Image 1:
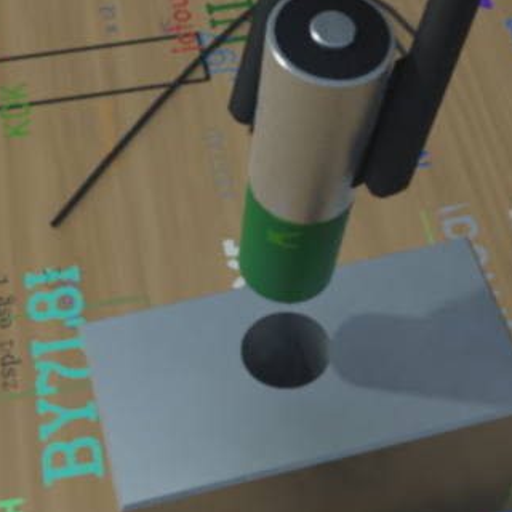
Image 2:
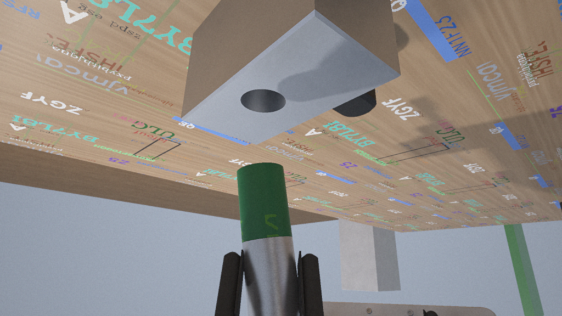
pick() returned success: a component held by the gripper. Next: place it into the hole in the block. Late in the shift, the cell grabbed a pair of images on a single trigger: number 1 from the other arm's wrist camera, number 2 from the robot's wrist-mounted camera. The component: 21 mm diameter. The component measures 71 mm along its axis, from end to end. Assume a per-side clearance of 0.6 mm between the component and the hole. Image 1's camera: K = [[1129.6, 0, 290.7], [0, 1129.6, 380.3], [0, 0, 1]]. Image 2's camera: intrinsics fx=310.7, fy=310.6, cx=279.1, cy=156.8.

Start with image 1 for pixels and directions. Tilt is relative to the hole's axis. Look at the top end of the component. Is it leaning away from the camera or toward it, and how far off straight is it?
Toward the camera, 5 degrees
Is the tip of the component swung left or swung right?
It's swung left.
